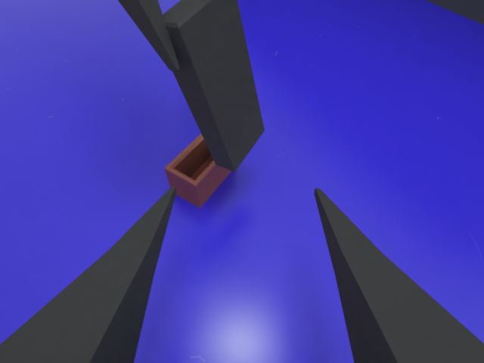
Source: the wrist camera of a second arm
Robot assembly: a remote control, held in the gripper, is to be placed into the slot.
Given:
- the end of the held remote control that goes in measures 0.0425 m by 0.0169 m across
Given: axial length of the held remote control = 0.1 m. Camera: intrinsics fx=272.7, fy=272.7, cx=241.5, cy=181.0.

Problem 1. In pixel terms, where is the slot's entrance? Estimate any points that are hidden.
(201, 154)

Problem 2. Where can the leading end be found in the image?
(241, 148)

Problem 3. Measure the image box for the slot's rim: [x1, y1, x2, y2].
[173, 133, 228, 178]

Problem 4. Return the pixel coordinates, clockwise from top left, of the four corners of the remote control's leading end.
(246, 128), (262, 132), (234, 171), (218, 165)

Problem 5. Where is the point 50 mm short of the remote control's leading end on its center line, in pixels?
(222, 92)

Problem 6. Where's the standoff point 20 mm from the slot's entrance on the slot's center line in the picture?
(199, 137)

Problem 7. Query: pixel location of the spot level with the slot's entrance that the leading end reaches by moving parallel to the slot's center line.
(240, 168)

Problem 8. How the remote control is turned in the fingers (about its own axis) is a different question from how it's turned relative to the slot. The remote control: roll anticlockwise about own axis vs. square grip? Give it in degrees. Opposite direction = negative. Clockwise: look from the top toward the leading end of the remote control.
-3

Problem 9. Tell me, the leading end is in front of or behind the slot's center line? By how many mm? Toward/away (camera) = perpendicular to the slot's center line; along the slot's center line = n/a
In front, 17 mm

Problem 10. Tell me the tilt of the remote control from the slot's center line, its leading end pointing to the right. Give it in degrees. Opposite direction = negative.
14

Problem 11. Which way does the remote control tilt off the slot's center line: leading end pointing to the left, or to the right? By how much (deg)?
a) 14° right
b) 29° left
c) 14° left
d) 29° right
a
